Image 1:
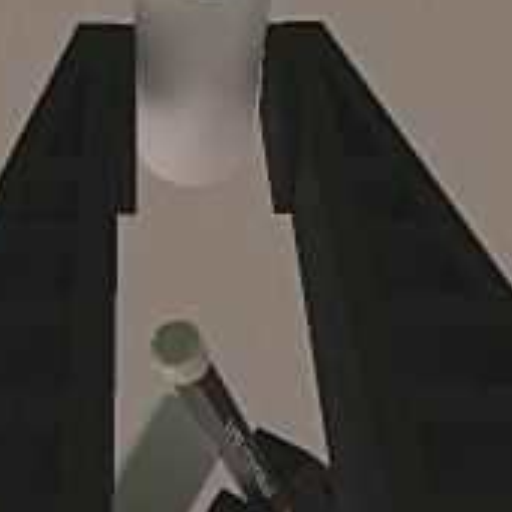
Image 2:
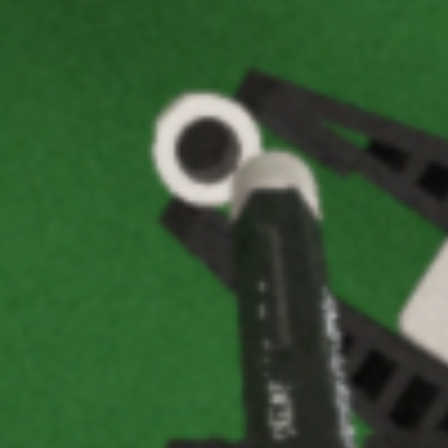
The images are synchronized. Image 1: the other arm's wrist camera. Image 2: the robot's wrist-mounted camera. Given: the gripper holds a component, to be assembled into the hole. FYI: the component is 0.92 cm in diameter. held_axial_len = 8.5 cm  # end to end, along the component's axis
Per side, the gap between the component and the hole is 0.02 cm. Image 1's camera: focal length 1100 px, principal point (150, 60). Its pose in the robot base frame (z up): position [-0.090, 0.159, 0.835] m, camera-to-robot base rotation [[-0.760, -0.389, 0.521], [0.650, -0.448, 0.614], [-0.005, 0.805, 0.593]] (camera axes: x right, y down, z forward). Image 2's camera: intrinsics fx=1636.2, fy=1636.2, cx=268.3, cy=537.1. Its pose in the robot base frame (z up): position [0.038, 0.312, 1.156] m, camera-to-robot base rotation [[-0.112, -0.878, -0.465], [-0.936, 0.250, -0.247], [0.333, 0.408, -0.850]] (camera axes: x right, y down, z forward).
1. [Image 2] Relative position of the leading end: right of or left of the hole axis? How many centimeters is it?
0.5 cm right
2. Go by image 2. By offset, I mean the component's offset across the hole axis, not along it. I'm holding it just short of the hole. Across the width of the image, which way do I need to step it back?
To the left.
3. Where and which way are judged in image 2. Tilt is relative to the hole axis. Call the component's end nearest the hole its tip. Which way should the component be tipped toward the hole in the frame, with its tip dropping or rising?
dropping
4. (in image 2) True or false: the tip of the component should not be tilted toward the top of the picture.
True
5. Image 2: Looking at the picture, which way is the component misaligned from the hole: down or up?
Down
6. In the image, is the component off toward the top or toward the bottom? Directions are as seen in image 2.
Bottom
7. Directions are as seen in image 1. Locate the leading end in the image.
(173, 339)
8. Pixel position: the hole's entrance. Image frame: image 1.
(192, 136)
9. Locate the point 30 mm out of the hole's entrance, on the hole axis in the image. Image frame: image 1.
(185, 237)
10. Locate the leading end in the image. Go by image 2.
(271, 187)
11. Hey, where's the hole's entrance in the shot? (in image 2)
(208, 150)
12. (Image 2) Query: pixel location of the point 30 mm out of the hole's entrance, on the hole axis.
(217, 161)
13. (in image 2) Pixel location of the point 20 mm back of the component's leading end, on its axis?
(281, 275)
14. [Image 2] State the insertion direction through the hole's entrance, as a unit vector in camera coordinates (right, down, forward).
[-0.07, -0.27, 0.96]
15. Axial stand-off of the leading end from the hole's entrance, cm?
6.1 cm
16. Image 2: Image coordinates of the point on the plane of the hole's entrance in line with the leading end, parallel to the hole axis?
(240, 159)
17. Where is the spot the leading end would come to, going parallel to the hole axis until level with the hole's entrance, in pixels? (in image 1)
(182, 166)
